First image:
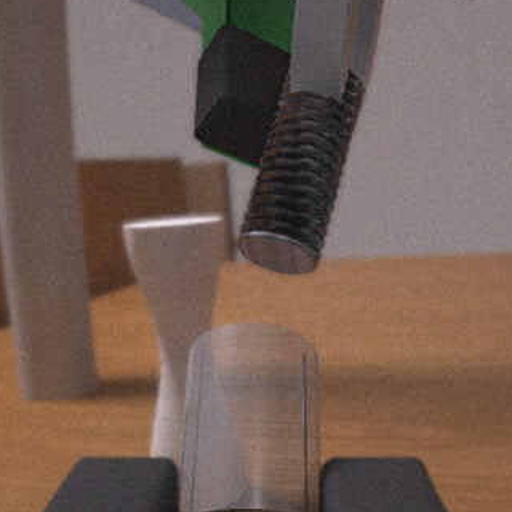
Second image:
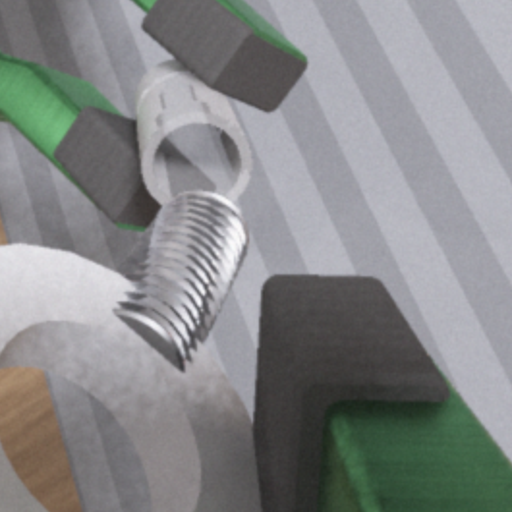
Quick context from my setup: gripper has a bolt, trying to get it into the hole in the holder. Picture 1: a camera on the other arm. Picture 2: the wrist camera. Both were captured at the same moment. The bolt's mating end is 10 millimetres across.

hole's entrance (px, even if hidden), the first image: [253, 358]
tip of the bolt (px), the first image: [276, 257]
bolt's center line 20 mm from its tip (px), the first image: [317, 110]
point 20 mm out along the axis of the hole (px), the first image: [258, 212]
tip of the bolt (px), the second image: [204, 231]
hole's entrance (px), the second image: [197, 165]
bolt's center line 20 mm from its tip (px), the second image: [142, 335]
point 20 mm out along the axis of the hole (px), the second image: [216, 235]
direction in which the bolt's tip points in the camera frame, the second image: [0.31, -0.32, 0.89]
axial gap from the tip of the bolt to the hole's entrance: 13.9 mm
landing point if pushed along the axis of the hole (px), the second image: [192, 183]
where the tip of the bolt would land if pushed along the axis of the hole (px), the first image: [275, 363]
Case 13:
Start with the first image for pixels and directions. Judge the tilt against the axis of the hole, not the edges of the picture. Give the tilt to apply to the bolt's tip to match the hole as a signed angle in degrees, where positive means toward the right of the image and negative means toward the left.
+14°
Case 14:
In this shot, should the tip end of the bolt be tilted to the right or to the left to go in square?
It should be tilted to the right.
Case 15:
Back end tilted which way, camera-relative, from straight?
Toward the camera.
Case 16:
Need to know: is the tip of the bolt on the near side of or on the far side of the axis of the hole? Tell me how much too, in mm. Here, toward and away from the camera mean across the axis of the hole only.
0.7 mm to the far side
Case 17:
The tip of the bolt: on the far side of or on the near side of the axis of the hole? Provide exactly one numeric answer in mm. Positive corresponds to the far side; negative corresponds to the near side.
0.7
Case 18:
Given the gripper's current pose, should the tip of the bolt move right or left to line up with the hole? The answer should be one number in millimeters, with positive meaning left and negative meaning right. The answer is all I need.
2.2
